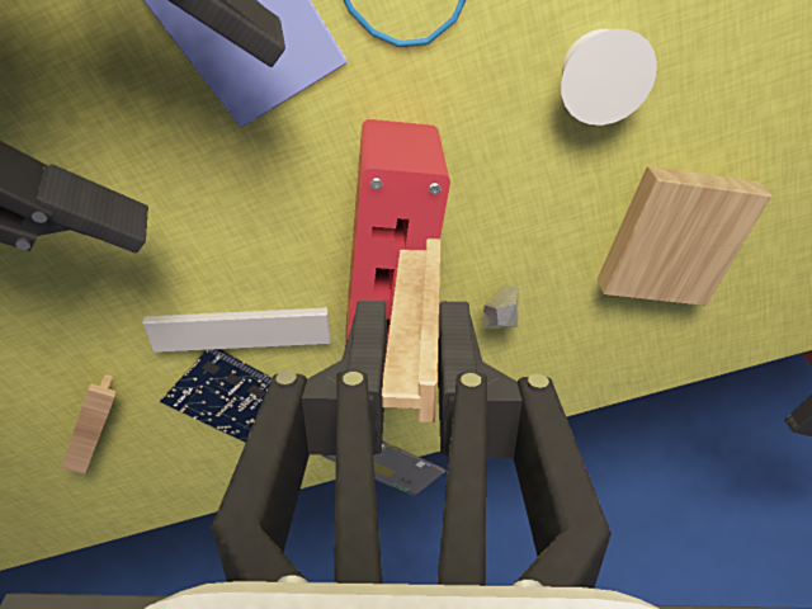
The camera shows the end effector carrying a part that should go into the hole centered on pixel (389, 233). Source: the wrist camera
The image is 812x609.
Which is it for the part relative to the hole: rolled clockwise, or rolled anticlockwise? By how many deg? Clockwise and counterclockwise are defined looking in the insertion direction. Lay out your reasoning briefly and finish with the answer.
Across its tip, its midline runs from x=402, y=255 to x=438, y=256
Matched to the hole, that would run from x=402, y=253 to x=437, y=257
So it's rolled about 7° anticlockwise
Final answer: 7° anticlockwise
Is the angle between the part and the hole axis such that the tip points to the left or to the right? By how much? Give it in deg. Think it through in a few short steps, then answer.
Tip at x=420, y=255
50 mm back along its center line: x=413, y=344
If it were straight, that would be at x=432, y=355
The difference has a component of 18.7 px to the left
At about 3.61 px/mm, that's 18.7 / 3.61 = 5.2 mm
Its rear end leans asin(5.2 / 50) = 6° that way, so its tip points to the right
Final answer: 6° right
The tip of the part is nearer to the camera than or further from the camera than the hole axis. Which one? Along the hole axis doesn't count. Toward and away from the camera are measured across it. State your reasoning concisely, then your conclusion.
Tip at x=420, y=255, hole at x=389, y=233
Gap along the axis ≈ 27.1 mm
Pushed straight in, it lands at x=415, y=215
Its miss has a component of 15.7 px nearer to the camera
Scale that way ≈ 2.29 px/mm
Offset = 15.7 / 2.29 = 6.9 mm
Final answer: nearer
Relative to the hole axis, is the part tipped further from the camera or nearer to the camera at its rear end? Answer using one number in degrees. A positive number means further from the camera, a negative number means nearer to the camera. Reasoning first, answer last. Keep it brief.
Tip at x=420, y=255
50 mm back along its center line: x=413, y=344
If it were straight, that would be at x=432, y=355
The difference has a component of 11.8 px nearer to the camera
At about 2.66 px/mm, that's 11.8 / 2.66 = 4.4 mm
Its rear end leans asin(4.4 / 50) = 5° that way, so its tip points further from the camera
Final answer: -5
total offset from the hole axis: 12.3 mm
